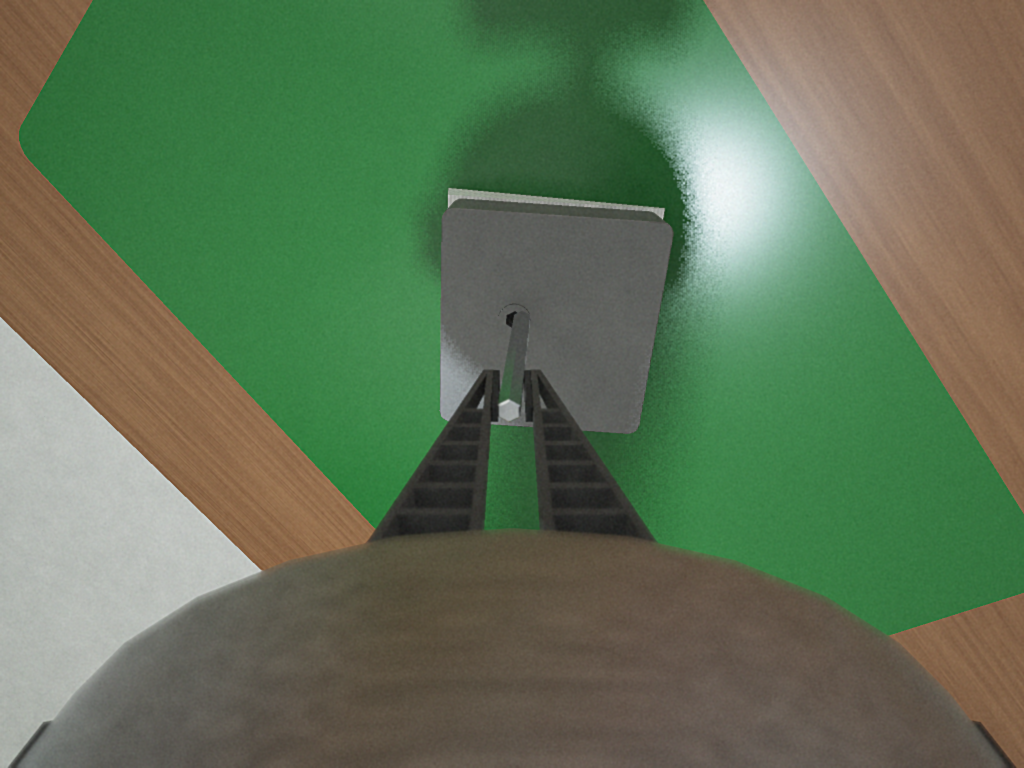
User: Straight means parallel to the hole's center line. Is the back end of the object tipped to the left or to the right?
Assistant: left
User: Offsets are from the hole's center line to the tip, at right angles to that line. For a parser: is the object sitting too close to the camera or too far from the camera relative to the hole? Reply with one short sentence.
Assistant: It is too close to the camera.
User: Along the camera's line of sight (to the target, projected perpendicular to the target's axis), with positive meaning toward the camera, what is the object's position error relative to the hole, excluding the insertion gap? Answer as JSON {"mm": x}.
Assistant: {"mm": 2.7}
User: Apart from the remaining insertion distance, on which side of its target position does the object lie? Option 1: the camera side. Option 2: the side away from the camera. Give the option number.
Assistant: 1
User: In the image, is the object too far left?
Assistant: No
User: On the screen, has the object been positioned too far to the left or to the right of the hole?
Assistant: It has been positioned too far to the right.
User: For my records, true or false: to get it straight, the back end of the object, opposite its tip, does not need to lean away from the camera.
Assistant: True
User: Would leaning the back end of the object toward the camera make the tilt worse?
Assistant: No
